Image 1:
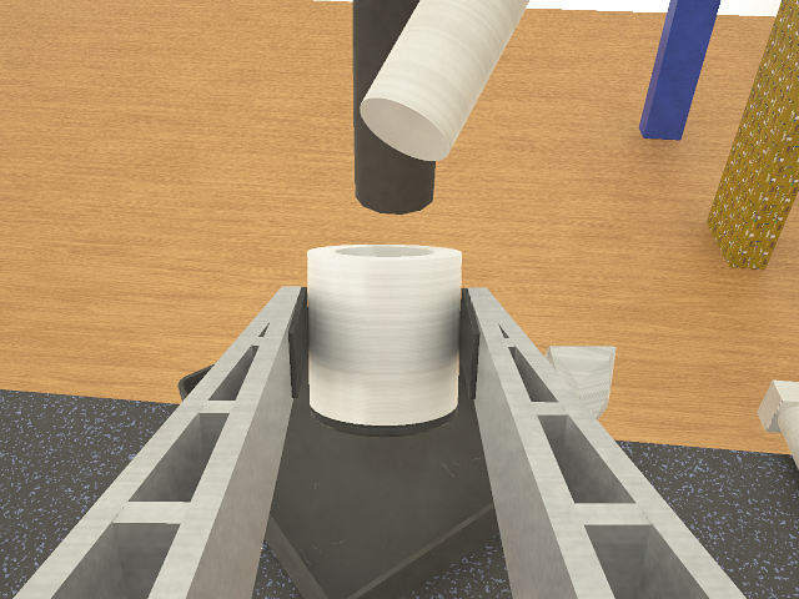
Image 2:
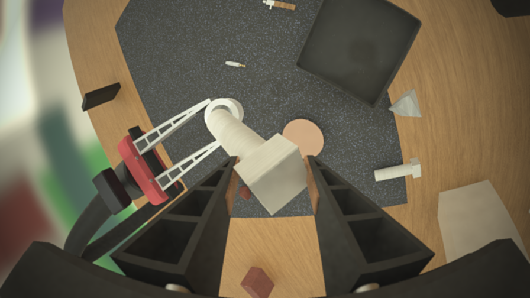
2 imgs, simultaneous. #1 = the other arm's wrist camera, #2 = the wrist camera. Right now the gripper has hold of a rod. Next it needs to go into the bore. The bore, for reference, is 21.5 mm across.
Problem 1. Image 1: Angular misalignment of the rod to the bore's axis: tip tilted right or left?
Left
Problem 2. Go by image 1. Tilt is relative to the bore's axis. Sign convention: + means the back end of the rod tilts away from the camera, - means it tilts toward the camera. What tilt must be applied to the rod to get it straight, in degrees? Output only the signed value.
-23
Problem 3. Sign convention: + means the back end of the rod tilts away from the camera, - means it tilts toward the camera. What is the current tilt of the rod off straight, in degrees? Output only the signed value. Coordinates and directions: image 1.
+23
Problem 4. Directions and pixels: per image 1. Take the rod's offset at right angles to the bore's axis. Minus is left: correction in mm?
-3.9 mm
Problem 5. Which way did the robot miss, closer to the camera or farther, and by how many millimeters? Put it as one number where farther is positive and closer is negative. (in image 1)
+2.8 mm
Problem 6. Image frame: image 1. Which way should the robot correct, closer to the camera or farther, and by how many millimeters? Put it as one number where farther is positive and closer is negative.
-2.8 mm
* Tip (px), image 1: [404, 130]
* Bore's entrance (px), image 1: [384, 251]
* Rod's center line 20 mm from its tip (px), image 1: [446, 55]
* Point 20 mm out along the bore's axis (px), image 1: [385, 155]
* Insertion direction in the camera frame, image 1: [-0.01, 0.98, 0.19]
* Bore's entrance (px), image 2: [221, 116]
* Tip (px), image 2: [219, 121]
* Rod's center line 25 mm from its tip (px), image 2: [230, 132]
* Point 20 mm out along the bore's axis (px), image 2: [215, 118]
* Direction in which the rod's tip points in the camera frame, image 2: [-0.50, -0.42, 0.76]
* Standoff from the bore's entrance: 25.1 mm
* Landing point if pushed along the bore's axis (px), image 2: [226, 118]
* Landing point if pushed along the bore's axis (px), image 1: [402, 250]
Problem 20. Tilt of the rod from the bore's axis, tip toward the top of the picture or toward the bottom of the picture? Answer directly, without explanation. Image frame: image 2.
Up
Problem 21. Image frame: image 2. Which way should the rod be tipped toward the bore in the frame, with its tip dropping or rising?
dropping
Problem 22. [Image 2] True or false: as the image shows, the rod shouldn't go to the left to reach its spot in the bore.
False
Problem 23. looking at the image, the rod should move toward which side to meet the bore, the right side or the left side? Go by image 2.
the left side
